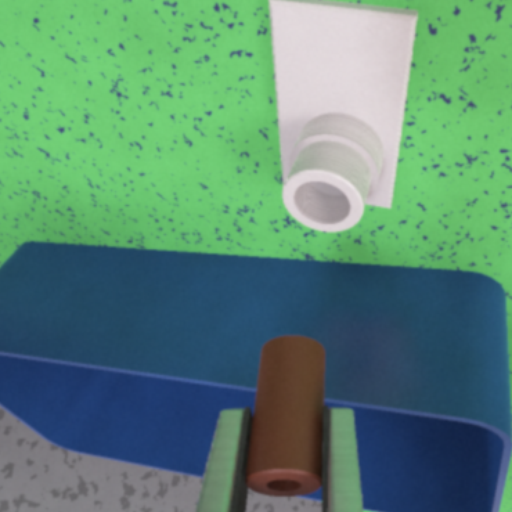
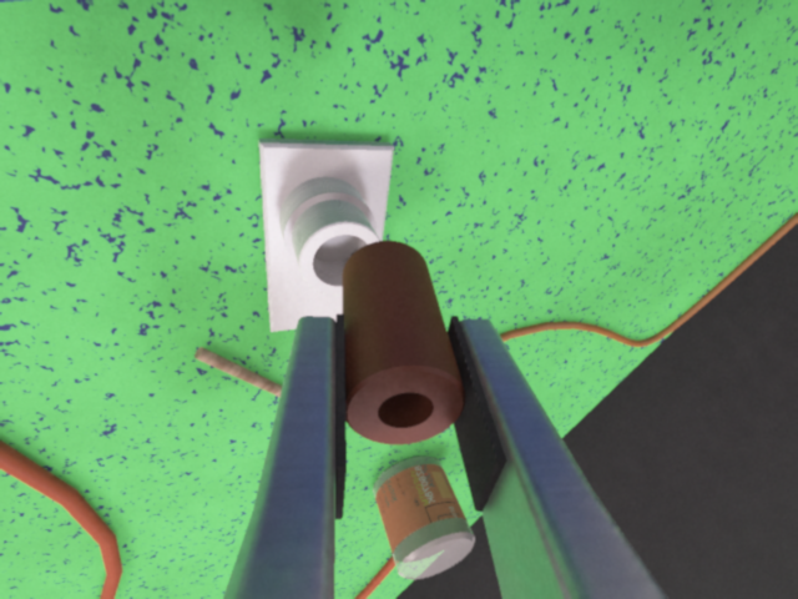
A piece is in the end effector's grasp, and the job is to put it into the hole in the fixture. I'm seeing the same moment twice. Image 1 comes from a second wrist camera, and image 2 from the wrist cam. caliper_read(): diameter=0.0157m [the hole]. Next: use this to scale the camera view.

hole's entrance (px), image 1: [321, 203]
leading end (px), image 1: [293, 352]
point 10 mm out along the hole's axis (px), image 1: [312, 230]
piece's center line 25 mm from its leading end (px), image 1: [285, 466]
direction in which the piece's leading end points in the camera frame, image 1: [-0.02, -0.67, 0.74]
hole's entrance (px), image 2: [342, 261]
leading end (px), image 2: [385, 278]
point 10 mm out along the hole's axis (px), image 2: [352, 283]
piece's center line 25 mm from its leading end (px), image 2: [402, 389]
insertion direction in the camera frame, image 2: [-0.33, -0.59, 0.73]
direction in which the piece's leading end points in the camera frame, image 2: [-0.11, -0.62, 0.78]
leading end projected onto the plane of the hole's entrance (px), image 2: [341, 197]
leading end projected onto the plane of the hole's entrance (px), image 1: [326, 247]

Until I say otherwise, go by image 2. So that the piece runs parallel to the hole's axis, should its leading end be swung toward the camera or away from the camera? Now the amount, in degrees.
toward, 5°

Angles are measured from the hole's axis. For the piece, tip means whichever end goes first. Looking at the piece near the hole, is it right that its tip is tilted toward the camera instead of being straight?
No

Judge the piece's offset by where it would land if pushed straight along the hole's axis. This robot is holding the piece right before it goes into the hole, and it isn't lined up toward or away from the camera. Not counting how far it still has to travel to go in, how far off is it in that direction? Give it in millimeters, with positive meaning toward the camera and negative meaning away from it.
+16.5 mm

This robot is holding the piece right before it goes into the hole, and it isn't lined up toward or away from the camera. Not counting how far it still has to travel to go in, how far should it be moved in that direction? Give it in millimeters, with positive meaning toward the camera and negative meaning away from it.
-16.5 mm

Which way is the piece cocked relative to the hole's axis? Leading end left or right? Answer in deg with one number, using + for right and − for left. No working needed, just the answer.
12

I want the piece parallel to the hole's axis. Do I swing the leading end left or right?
left

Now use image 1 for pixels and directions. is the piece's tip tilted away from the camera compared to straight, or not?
yes
